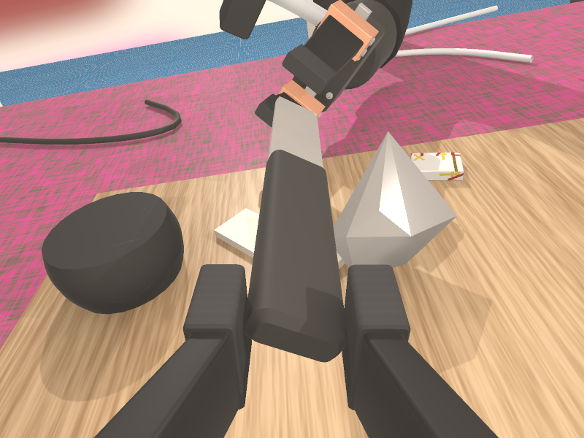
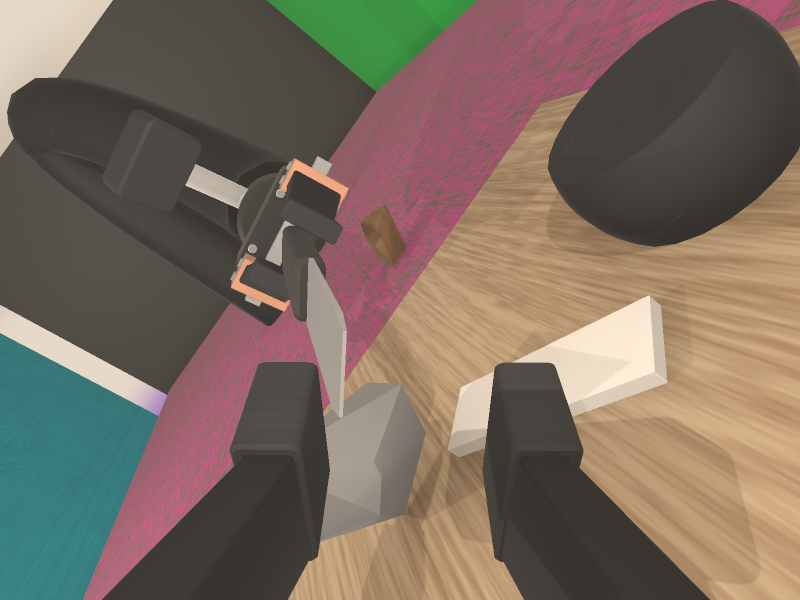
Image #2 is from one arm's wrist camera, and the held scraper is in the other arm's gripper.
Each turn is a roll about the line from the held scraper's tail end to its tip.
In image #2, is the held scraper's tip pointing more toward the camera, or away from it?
toward
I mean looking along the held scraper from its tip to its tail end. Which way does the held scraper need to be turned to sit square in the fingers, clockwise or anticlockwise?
clockwise
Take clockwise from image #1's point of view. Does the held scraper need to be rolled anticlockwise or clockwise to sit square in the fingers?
anticlockwise
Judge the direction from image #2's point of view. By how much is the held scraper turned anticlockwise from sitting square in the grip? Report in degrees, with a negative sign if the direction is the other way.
25
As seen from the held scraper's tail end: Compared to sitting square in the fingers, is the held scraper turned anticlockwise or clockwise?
clockwise
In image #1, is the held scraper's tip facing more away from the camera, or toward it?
away
